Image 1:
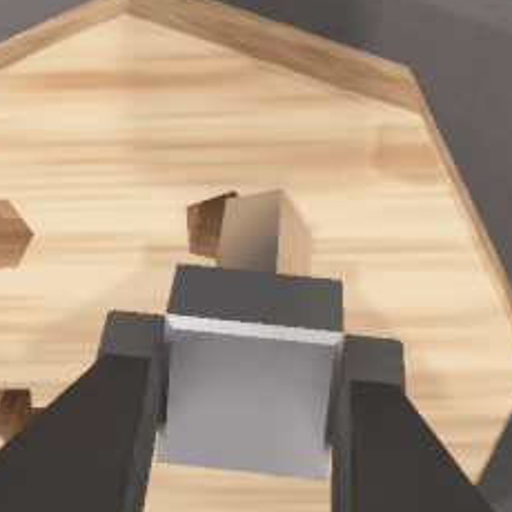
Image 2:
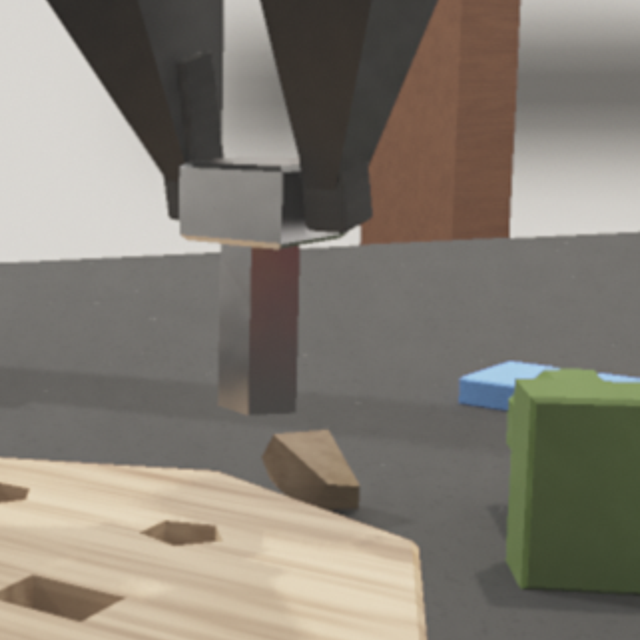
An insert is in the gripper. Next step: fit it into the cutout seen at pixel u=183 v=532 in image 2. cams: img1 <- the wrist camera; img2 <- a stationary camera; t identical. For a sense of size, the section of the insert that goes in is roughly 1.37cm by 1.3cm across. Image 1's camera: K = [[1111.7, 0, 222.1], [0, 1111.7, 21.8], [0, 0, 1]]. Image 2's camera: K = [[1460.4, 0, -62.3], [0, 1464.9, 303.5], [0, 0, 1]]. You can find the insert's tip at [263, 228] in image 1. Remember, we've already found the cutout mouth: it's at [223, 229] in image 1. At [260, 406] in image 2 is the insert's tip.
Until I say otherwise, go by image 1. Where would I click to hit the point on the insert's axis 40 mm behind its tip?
[248, 392]
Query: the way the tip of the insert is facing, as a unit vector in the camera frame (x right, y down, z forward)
[0.08, -0.30, 0.95]
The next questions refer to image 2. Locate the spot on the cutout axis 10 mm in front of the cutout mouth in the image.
[183, 476]
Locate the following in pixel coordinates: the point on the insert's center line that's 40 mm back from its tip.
[265, 174]
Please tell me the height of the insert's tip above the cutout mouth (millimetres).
21.3 mm
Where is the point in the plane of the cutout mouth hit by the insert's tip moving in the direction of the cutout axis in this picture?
[257, 525]
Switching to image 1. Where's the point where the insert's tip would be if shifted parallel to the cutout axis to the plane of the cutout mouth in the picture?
[268, 167]
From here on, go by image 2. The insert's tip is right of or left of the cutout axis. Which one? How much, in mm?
Right, 12.7 mm
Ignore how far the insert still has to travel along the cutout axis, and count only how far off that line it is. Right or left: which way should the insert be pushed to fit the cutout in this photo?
It should be pushed to the left.
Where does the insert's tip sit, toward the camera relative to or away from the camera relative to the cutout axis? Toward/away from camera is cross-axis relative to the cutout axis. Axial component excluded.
Away
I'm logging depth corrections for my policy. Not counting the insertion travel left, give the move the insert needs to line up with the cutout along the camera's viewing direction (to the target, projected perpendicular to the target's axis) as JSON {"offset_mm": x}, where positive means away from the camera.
{"offset_mm": -6.1}
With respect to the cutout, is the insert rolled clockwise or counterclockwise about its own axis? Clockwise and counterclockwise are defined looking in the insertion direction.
Clockwise
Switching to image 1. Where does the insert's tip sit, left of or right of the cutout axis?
Right
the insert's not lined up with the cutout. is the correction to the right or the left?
to the left
